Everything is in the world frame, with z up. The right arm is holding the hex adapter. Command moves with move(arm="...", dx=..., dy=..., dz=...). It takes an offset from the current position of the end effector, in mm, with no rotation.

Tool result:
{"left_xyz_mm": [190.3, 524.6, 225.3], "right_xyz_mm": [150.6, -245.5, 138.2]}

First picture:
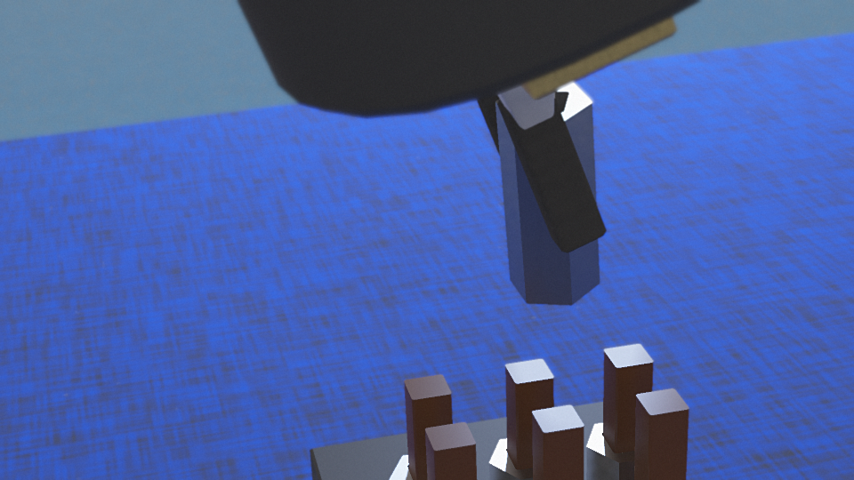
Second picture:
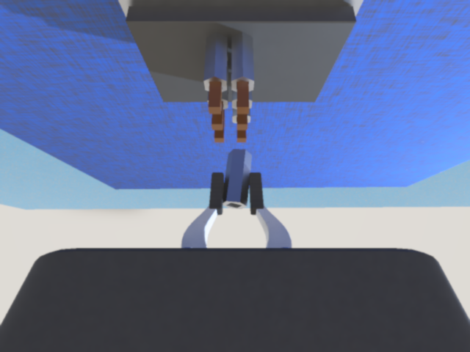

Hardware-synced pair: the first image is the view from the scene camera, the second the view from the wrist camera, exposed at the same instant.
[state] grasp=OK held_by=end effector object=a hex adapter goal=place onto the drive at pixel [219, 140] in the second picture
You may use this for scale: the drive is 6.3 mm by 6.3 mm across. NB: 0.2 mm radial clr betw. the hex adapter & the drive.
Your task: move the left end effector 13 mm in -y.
move(arm="left", dx=0.0, dy=-13.0, dz=0.0)
